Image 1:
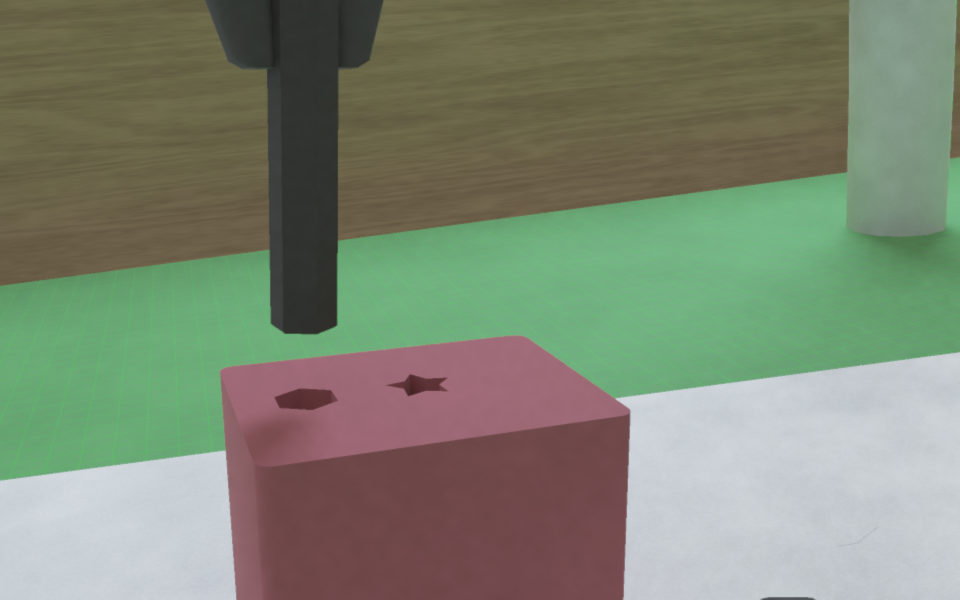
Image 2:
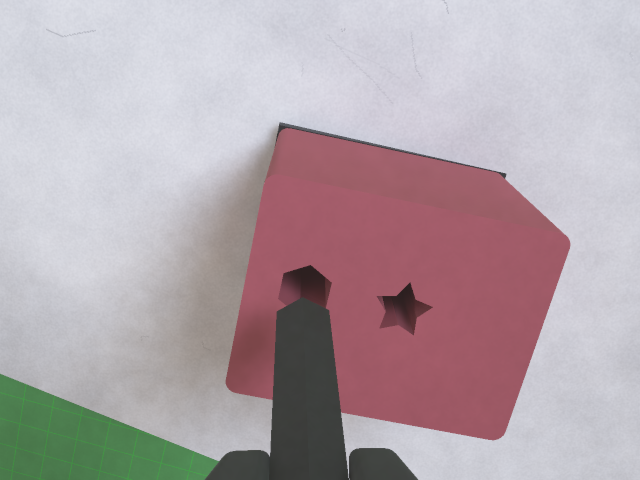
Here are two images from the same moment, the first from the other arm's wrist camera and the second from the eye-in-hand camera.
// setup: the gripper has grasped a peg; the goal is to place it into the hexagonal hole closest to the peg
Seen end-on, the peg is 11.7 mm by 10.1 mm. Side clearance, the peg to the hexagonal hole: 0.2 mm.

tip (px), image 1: (304, 326)
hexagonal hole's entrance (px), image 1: (305, 398)
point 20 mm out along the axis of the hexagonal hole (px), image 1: (300, 291)
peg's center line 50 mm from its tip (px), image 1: (302, 32)
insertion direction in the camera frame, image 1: [0.00, 0.97, 0.25]
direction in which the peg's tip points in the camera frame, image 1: [-0.04, 0.97, 0.26]
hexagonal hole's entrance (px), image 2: (304, 290)
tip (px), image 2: (303, 323)
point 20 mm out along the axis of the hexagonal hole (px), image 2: (303, 332)
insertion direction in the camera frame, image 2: [0.00, -0.32, 0.95]
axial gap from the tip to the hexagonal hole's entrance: 13.9 mm
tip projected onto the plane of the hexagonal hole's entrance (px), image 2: (304, 295)
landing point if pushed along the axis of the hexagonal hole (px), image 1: (307, 400)

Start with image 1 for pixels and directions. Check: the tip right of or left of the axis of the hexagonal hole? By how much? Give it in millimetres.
right, 0.3 mm

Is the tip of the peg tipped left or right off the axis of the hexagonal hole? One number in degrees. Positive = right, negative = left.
-2.4

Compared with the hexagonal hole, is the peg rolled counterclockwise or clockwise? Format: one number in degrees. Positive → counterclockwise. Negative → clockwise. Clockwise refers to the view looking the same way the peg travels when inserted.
12.5

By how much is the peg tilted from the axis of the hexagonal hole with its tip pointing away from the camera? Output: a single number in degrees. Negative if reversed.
0.6

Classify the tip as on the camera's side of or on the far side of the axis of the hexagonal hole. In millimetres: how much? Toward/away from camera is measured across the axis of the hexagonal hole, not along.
camera's side, 1.0 mm

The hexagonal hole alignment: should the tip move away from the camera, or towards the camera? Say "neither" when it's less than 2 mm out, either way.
neither
